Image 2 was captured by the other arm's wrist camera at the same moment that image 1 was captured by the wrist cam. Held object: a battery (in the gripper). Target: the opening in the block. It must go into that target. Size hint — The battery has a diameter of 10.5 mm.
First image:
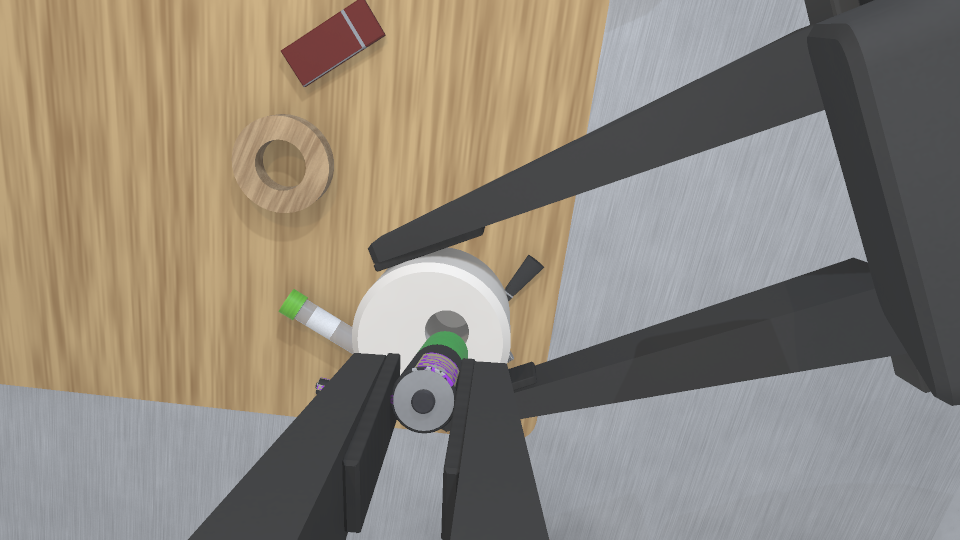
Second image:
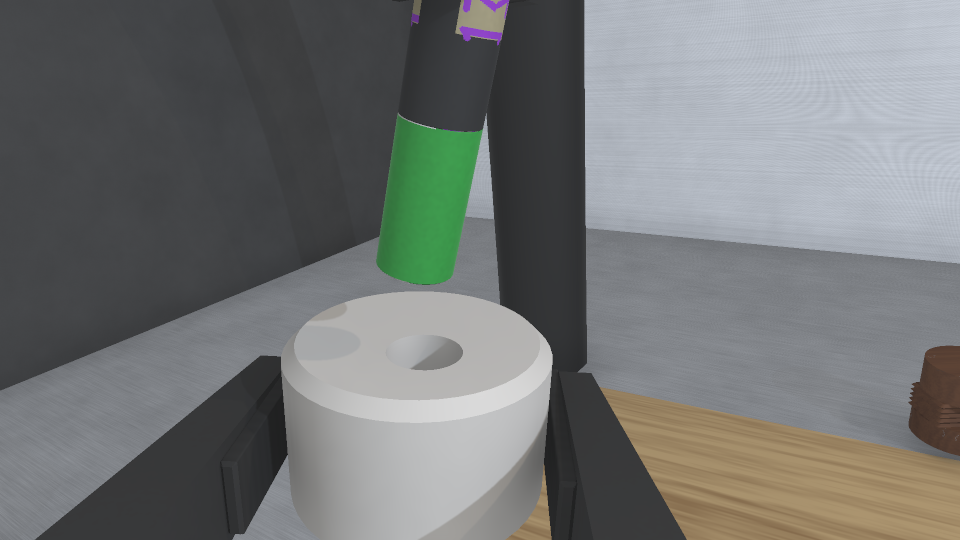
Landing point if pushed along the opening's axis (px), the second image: (414, 351)
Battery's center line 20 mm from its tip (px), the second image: (440, 121)

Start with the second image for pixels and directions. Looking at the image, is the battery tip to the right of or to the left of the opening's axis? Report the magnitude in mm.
1.4 mm left

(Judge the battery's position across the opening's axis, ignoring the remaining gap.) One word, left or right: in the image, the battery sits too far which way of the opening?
left
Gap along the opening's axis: 12.6 mm
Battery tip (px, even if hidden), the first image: (445, 354)

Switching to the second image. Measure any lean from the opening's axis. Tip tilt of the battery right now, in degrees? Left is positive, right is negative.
+9°

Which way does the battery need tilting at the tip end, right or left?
Right
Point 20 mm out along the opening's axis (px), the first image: (438, 360)
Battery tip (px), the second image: (414, 268)
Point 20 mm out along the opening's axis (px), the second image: (425, 214)
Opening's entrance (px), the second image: (424, 351)
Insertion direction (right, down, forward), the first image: [0.05, -0.21, 0.98]
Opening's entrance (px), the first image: (446, 331)

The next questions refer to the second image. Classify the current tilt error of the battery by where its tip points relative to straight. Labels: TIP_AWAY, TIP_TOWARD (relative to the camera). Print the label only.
TIP_AWAY

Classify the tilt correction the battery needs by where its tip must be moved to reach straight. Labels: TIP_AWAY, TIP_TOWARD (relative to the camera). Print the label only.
TIP_TOWARD
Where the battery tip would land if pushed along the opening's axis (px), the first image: (449, 336)

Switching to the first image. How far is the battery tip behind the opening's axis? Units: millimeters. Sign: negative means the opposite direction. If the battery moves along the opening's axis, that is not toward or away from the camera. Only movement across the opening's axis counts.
1.0
